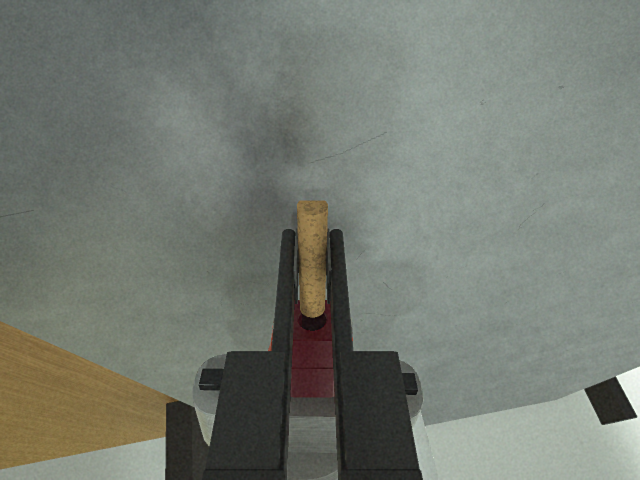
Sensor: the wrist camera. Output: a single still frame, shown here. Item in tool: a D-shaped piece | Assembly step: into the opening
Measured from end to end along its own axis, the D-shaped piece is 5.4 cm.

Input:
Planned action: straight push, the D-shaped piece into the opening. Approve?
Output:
Yes. It's lined up and straight, so slide it straight in.

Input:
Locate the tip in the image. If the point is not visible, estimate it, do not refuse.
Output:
(312, 307)

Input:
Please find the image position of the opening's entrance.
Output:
(312, 318)

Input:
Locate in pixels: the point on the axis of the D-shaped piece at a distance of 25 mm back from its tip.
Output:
(312, 265)

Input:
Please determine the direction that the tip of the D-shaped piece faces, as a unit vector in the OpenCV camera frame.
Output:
[0.00, 0.76, 0.65]

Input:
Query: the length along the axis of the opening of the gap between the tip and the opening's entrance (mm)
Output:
7.7 mm

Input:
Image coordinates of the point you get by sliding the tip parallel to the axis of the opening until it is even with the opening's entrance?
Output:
(312, 318)

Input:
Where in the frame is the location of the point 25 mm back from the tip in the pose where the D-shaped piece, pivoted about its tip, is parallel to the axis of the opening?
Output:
(312, 265)
